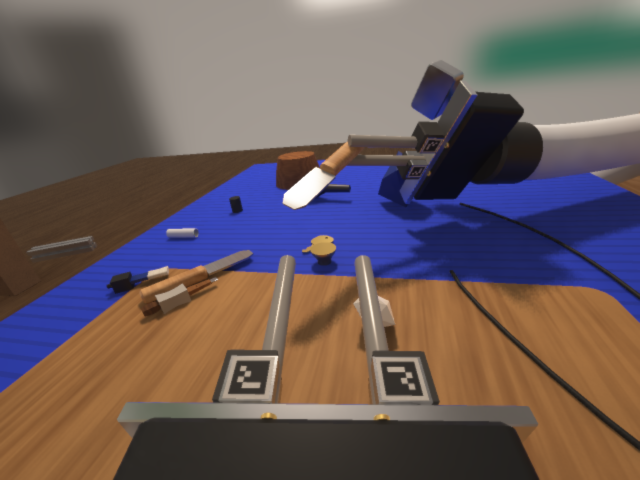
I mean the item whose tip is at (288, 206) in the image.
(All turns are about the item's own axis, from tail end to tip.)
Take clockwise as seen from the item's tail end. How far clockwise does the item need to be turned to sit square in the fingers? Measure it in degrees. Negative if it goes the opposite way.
-8
